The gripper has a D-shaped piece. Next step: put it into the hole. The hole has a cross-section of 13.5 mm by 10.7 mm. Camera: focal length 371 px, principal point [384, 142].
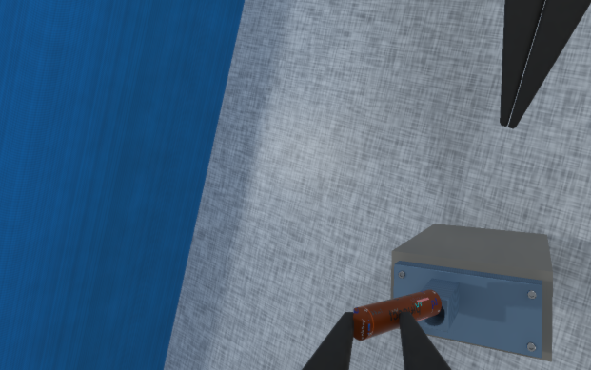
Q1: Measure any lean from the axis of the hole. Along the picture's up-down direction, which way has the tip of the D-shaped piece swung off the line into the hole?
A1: Downward
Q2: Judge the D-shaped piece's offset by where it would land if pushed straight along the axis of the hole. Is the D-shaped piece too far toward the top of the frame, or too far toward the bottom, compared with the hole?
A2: Too far toward the top
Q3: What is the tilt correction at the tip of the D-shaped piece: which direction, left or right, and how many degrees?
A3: Left, 19.1°
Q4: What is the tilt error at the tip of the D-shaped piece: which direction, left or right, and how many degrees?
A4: Right, 19.1°
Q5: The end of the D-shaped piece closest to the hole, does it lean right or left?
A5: It leans right.
